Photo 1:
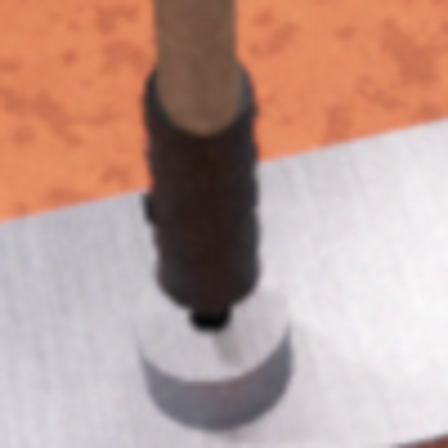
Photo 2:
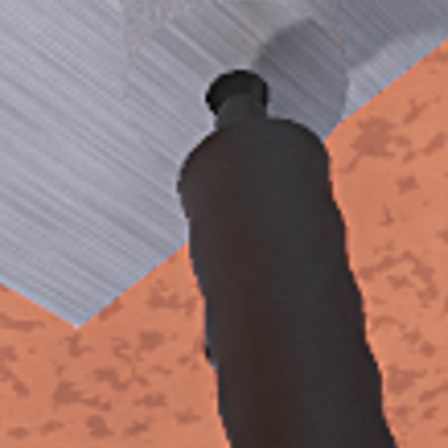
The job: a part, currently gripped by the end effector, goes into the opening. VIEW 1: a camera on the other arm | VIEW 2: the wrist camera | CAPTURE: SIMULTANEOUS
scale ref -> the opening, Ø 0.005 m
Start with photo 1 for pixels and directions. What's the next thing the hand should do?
Tilt the part's tail end 3.1 degrees left and 2.8 degrees to the far side, pivoting on its tip. Then slide it straight in.

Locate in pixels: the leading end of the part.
(210, 307)

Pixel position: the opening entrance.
(210, 316)

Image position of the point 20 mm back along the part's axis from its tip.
(204, 197)

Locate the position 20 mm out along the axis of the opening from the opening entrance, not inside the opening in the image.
(193, 201)

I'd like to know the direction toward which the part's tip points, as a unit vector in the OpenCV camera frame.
[-0.02, 0.68, 0.73]

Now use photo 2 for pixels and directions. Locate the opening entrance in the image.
(237, 96)

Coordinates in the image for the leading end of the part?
(239, 108)

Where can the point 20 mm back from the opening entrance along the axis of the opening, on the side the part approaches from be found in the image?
(260, 300)

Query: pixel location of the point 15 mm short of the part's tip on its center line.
(271, 258)

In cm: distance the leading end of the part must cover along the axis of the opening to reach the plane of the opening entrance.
0.14 cm

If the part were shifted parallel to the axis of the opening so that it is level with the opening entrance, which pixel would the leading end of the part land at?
(237, 94)

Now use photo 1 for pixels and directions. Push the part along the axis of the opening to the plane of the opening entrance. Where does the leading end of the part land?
(211, 314)

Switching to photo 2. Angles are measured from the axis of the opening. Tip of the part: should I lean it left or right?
Right.

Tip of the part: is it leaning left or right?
Left.
